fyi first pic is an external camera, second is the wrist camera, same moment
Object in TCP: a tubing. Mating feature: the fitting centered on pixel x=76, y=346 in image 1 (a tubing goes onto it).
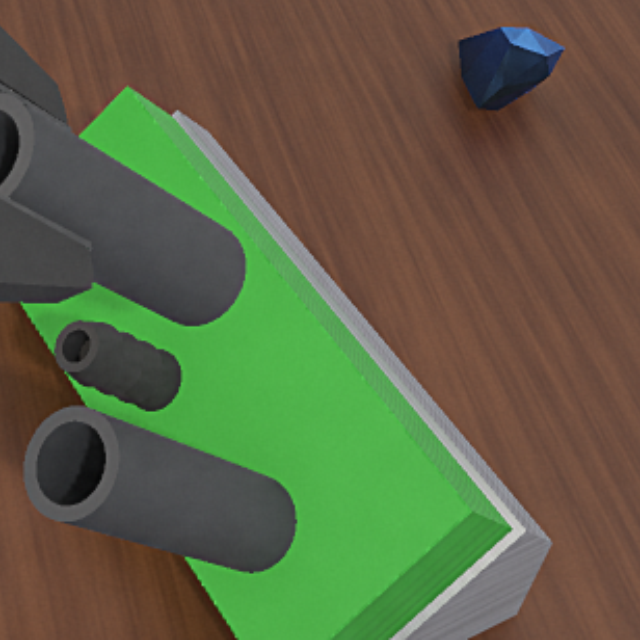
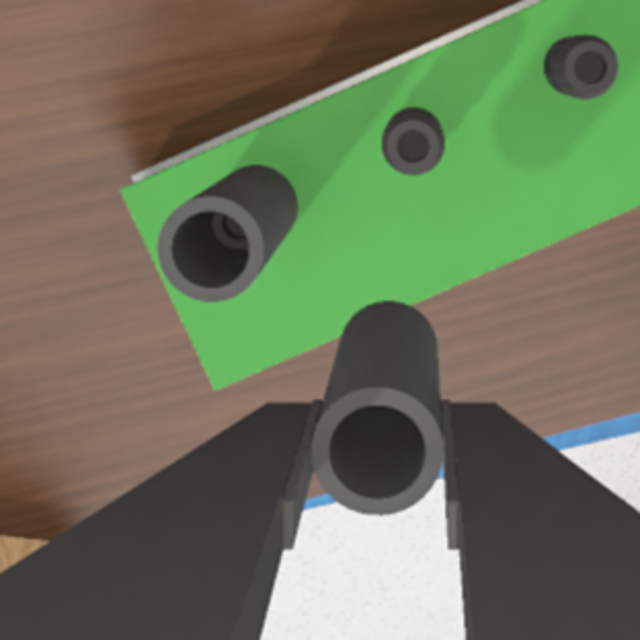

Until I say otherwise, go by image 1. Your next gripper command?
Shift the tubing 17.7 mm down in the image and 25.0 mm away from the camera. Then guide it straight on.
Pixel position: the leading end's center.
(199, 274)
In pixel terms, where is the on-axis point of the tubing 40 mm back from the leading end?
(36, 183)
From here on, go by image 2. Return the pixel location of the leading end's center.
(388, 348)
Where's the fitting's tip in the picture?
(413, 146)
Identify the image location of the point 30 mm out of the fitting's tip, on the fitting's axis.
(411, 162)
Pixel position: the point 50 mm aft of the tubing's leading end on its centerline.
(377, 448)
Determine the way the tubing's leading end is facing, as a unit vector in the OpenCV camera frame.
[0.00, -0.13, 0.99]
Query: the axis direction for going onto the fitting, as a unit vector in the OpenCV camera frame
[0.00, -0.13, 0.99]
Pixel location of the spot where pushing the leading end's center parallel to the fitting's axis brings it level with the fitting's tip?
(390, 329)
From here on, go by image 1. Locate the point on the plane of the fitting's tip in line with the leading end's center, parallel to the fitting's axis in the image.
(246, 300)
